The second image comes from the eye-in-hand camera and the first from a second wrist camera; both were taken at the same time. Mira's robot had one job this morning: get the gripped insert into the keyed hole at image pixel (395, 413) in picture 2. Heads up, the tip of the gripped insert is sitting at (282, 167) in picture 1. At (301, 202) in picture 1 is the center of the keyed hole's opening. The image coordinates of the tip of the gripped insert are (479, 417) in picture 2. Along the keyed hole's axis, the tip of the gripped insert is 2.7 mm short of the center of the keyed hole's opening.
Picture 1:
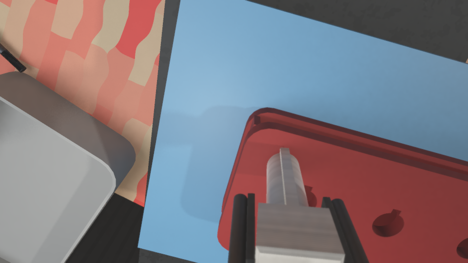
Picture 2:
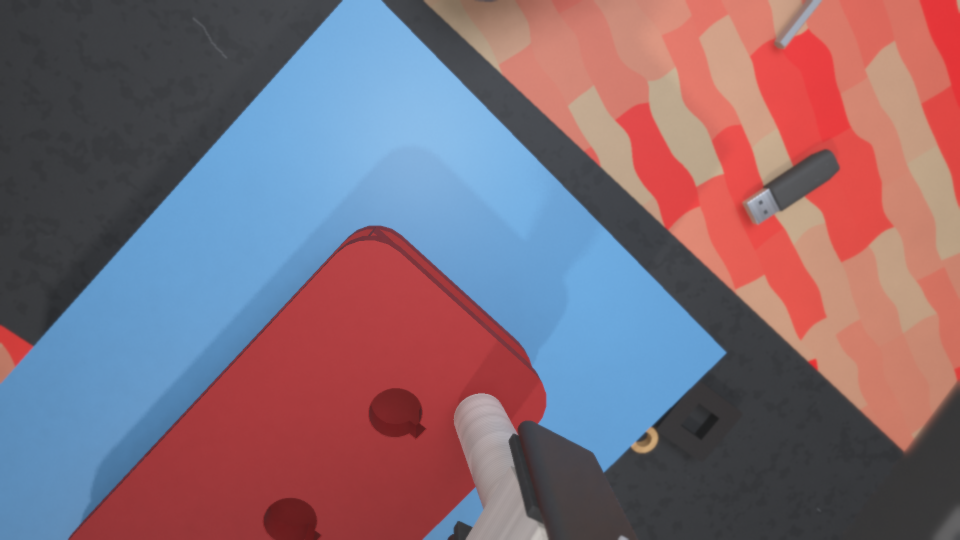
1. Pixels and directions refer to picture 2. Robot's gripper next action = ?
Swing the gripped insert's back end 6° left, pivoting on its tip. Twist it 14° clockwise, as seen from its back end. Shift the gripped insert 2.2 cm left and 0.2 cm toward the camera. Then slide it straight in.
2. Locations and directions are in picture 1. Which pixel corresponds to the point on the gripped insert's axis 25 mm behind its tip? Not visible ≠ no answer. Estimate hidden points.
(286, 197)
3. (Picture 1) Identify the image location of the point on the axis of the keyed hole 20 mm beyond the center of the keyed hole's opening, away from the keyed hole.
(308, 233)
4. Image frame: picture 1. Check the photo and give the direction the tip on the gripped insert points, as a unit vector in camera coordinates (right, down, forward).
[0.11, -0.31, 0.94]
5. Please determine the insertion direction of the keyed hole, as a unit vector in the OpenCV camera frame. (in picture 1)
[0.08, -0.40, 0.91]
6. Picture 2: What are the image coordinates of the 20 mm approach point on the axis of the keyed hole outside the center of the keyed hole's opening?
(392, 451)
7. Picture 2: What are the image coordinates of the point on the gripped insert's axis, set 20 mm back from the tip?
(496, 456)
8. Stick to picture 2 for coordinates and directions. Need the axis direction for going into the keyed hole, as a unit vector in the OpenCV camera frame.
[-0.11, -0.21, 0.97]
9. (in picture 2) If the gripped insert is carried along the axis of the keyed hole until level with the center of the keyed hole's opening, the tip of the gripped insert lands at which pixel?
(478, 412)
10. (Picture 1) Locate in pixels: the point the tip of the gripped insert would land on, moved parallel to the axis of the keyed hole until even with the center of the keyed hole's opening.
(282, 164)
